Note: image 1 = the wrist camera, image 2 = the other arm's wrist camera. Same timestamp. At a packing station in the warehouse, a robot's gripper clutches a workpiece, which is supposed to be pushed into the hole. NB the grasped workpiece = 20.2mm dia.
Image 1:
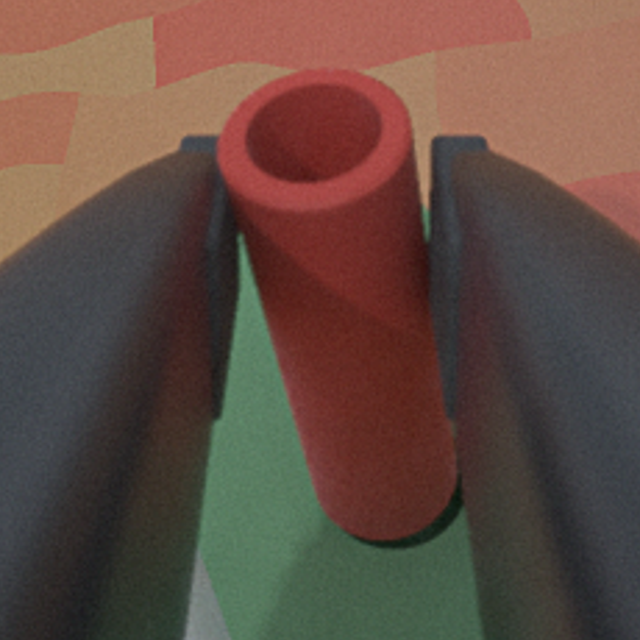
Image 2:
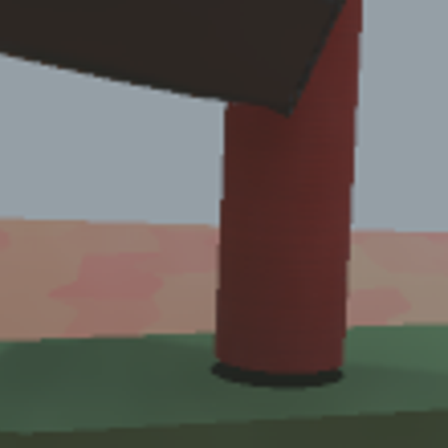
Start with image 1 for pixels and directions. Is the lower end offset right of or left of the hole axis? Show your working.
Lower end at (384, 469), hole at (395, 476)
Gap along the axis ≈ 2.0 mm
Pushed straight in, it lands at (385, 476)
Its miss has a component of 9.4 px left
Scale that way ≈ 7.15 px/mm
Offset = 9.4 / 7.15 = 1.3 mm
So: Left
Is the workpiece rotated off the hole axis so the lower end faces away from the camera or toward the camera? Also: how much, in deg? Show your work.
Lower end at (384, 469)
50 mm back along its center line: (335, 238)
If it were straight, that would be at (339, 239)
The difference has a component of 2.2 px away from the camera
At about 6.98 px/mm, that's 2.2 / 6.98 = 0.3 mm
Its upper end leans asin(0.3 / 50) = 0° that way
So: 0°
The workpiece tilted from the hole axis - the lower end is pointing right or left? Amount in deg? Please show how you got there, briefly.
Lower end at (384, 469)
50 mm back along its center line: (335, 238)
If it were straight, that would be at (339, 239)
The difference has a component of 3.7 px left
At about 8.94 px/mm, that's 3.7 / 8.94 = 0.4 mm
Its upper end leans asin(0.4 / 50) = 0° that way
So: 0°
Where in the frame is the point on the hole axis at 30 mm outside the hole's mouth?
(372, 353)
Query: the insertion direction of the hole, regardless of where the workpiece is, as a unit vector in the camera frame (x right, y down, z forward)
[0.13, 0.75, 0.65]
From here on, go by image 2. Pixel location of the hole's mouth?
(276, 371)
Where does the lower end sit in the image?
(278, 357)
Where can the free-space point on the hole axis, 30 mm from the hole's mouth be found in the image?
(285, 179)
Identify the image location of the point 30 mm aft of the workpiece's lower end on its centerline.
(288, 165)
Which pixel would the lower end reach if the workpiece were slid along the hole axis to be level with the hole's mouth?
(278, 369)
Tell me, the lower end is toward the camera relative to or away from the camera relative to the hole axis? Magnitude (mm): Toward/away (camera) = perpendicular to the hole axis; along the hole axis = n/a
Away, 1.3 mm
